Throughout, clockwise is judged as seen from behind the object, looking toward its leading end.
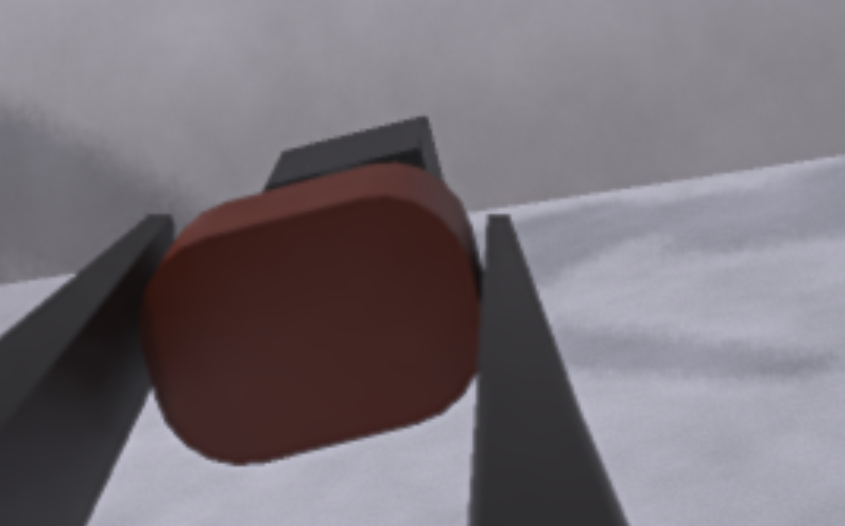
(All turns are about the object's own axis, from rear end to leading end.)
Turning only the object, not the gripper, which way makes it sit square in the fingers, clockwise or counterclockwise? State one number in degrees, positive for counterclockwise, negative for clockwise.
-14
